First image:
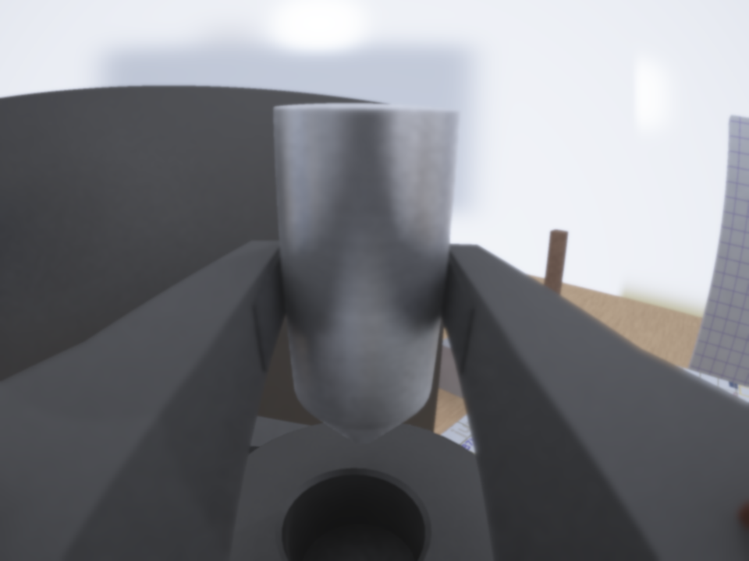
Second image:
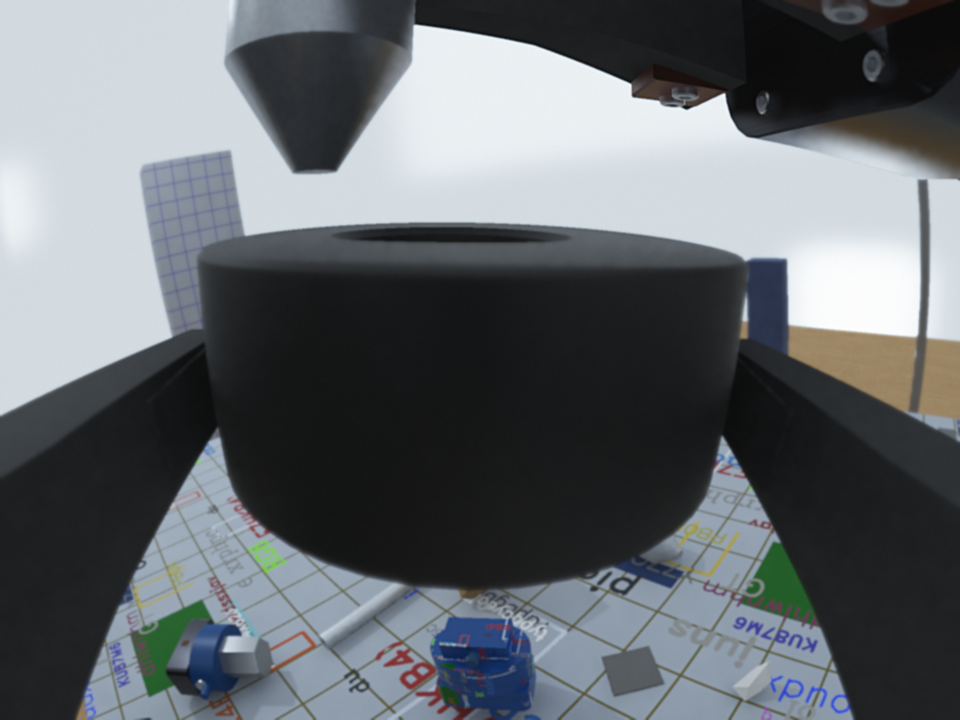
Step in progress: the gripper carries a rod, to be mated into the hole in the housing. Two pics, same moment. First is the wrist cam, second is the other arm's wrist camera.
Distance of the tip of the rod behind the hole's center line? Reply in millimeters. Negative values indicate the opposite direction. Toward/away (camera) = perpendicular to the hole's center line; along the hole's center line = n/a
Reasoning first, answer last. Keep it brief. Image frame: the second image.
The second image: tip at [314, 172], hole at [451, 233]
The first image: tip at [362, 433], hole at [352, 527]
Let g be the gap along the axis, d the offset away from the second image's camera, and s the offset to the right in the second image
s ≈ -20.0 mm
In the second image it looks 9.5 mm out along the axis: 1.0 g + 0.06 d + 0.01 s = 9.5
In the first image it looks 4.9 mm across the axis (right is positive): 1.0 d + 0.07 s = 4.9
Solving: g = 9.3 mm, d = 6.3 mm
Final answer: +6.3

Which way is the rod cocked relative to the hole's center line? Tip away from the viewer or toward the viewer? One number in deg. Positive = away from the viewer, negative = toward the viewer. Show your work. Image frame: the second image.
Tip at [314, 172]
20 mm back along its center line: [319, 47]
If it were straight, that would be at [318, 46]
The difference has a component of 1.5 px away from the viewer
At about 1.95 px/mm, that's 1.5 / 1.95 = 0.8 mm
Its tail end leans asin(0.8 / 20) = 2° that way, so its tip points toward the viewer
Final answer: -2

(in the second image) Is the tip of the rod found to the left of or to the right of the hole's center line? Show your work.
Tip at [314, 172], hole at [451, 233]
Gap along the axis ≈ 9.3 mm
Pushed straight in, it lands at [315, 233]
Its miss has a component of 136.5 px to the left
Scale that way ≈ 6.82 px/mm
Offset = 136.5 / 6.82 = 20.0 mm
Final answer: left

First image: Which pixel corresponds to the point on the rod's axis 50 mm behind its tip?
[364, 231]

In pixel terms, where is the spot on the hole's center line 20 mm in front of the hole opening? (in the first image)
[346, 479]

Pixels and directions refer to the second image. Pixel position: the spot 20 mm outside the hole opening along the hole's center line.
[454, 94]

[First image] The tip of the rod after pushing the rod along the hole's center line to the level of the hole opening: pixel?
[363, 456]

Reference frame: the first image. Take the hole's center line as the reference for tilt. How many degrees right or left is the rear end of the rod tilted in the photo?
2° right.

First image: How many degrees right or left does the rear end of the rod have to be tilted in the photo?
2° left.
